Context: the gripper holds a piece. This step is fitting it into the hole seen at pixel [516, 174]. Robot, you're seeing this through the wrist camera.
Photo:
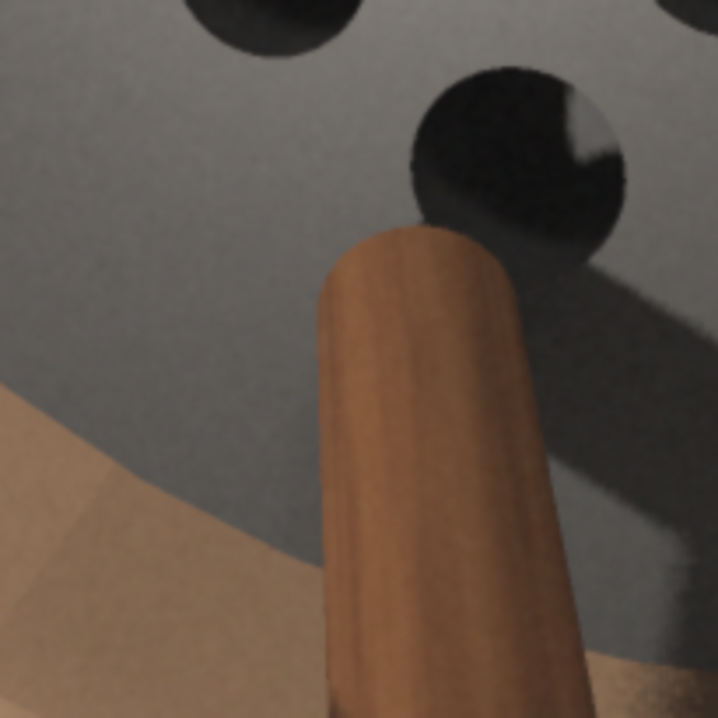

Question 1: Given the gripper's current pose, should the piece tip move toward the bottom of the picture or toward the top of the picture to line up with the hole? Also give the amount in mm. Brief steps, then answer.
Tip at [416, 315], hole at [516, 174]
Gap along the axis ≈ 4.5 mm
Pushed straight in, it lands at [440, 287]
Its miss has a component of 119.9 px toward the bottom of the picture
Scale that way ≈ 20.35 px/mm
Offset = 119.9 / 20.35 = 5.9 mm
Answer: 5.9 mm up

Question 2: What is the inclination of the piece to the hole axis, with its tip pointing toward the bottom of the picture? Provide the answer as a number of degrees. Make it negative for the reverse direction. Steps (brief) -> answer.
Tip at [416, 315]
20 mm back along its center line: [446, 588]
If it were straight, that would be at [285, 472]
The difference has a component of 107.7 px toward the bottom of the picture
At about 25.25 px/mm, that's 107.7 / 25.25 = 4.3 mm
Its back end leans asin(4.3 / 20) = 12° that way, so its tip points toward the top of the picture
Answer: -12

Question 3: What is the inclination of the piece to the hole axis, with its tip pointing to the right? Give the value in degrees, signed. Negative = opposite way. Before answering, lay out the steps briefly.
Tip at [416, 315]
20 mm back along its center line: [446, 588]
If it were straight, that would be at [285, 472]
The difference has a component of 153.9 px to the right
At about 25.72 px/mm, that's 153.9 / 25.72 = 6.0 mm
Its back end leans asin(6.0 / 20) = 17° that way, so its tip points to the left
Answer: -17

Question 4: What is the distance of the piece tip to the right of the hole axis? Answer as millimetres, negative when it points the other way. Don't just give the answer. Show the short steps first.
Tip at [416, 315], hole at [516, 174]
Gap along the axis ≈ 4.5 mm
Pushed straight in, it lands at [440, 287]
Its miss has a component of 74.6 px to the left
Scale that way ≈ 20.62 px/mm
Offset = 74.6 / 20.62 = 3.6 mm
Answer: -3.6

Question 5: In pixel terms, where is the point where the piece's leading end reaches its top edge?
[419, 226]

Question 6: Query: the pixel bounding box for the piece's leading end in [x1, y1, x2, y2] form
[316, 226, 517, 401]

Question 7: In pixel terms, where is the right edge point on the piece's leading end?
[517, 310]

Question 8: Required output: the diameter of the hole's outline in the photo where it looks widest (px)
222

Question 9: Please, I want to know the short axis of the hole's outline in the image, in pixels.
205

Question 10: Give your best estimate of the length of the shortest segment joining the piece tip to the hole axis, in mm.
6.9
